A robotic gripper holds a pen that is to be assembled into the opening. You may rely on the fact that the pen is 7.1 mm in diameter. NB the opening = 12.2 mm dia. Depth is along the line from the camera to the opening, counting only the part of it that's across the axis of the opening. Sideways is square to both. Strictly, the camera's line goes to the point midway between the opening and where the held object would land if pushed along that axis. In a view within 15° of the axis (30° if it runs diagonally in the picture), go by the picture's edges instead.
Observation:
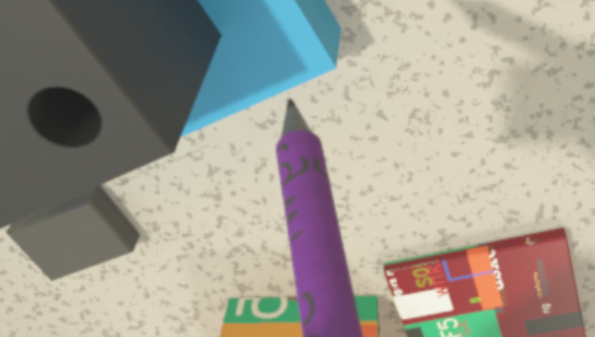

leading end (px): x=290, y=100
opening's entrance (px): x=64, y=118
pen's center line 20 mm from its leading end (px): x=306, y=188
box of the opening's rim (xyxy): [27, 87, 101, 148]
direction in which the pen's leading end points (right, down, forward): [-0.21, -0.65, 0.73]
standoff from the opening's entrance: 3 mm
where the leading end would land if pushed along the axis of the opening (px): x=292, y=90
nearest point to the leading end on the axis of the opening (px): x=58, y=128
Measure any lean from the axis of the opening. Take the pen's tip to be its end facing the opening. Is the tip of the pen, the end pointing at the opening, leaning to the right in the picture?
No
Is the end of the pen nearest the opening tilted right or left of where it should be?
left
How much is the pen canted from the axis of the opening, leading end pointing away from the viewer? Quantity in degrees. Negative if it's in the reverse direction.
-2
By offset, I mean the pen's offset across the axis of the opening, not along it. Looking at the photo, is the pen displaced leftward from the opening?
No
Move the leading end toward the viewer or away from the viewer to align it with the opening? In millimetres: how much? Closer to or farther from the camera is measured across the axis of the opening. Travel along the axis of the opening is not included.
23 mm away
